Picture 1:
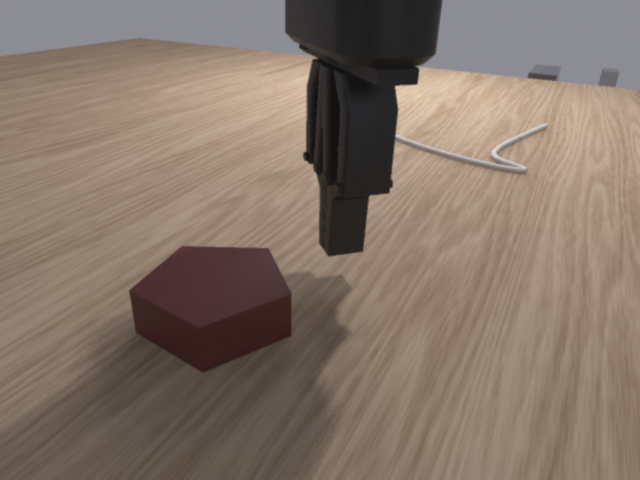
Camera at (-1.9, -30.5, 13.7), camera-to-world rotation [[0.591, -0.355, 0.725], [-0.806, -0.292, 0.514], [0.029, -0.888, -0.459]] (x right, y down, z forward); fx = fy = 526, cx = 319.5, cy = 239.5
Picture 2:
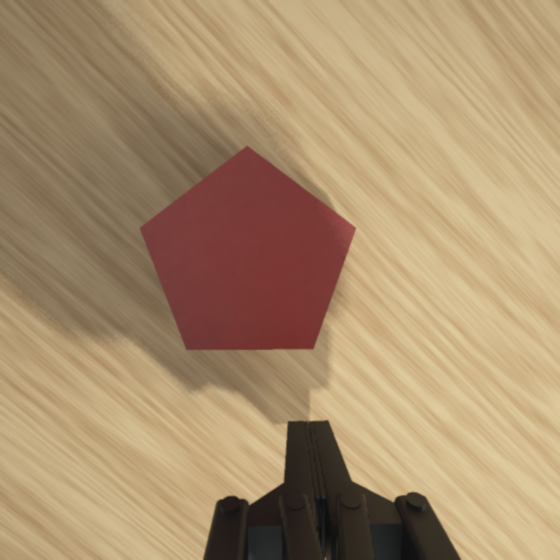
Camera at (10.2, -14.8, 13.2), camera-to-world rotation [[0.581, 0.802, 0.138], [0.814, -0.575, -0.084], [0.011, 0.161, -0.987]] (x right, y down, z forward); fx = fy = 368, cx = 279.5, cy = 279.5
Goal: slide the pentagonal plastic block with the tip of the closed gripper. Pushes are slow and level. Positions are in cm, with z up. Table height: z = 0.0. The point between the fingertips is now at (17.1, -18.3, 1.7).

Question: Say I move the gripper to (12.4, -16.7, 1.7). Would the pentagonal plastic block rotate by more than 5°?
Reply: No.

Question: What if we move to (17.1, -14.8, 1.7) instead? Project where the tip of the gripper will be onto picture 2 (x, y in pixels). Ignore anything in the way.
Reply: (395, 387)
